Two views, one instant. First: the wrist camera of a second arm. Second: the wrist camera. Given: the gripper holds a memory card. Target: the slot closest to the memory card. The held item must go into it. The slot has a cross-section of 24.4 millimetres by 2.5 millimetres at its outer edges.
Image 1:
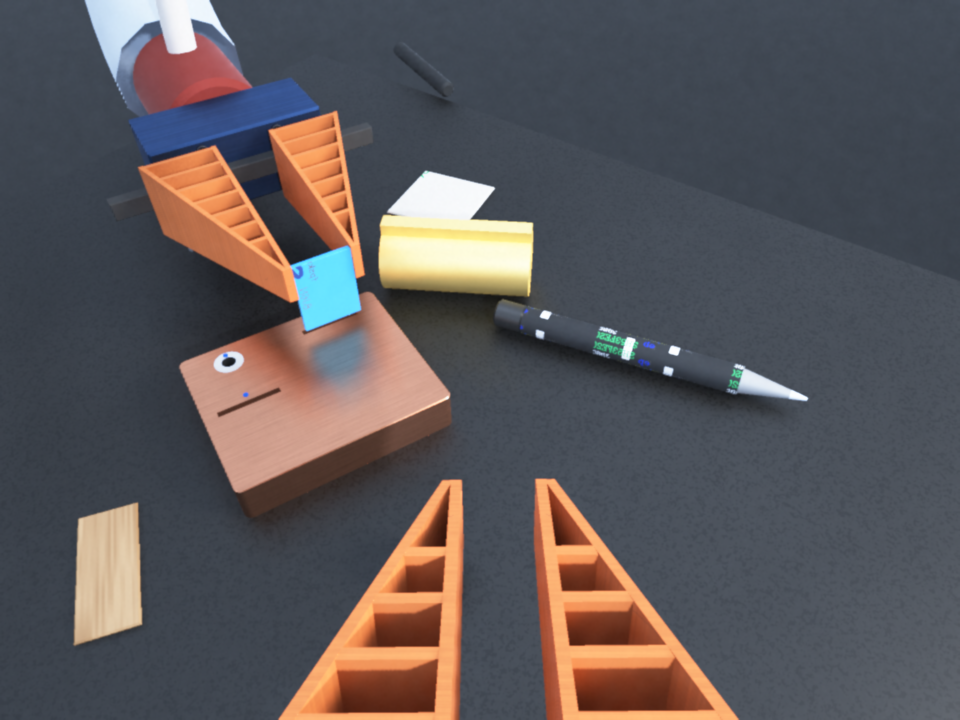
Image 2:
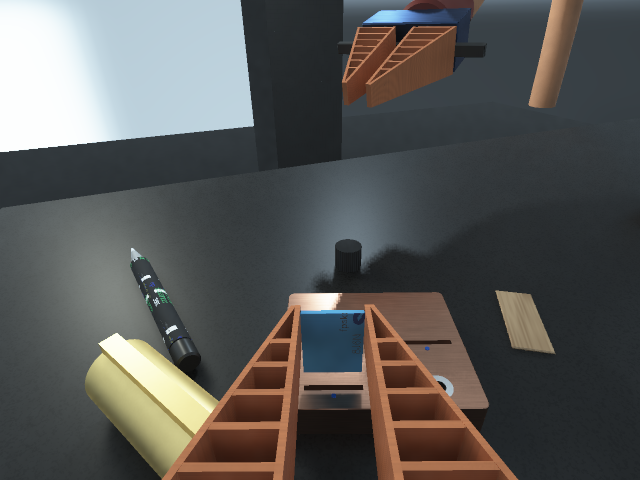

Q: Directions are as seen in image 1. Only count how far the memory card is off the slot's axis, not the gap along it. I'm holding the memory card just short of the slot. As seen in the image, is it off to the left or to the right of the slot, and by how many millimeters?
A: To the right, 1.4 mm
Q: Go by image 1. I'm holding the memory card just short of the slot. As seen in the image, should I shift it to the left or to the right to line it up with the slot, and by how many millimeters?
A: To the left, 1.4 mm
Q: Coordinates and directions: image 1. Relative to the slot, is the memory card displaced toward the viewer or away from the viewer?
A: Toward the viewer
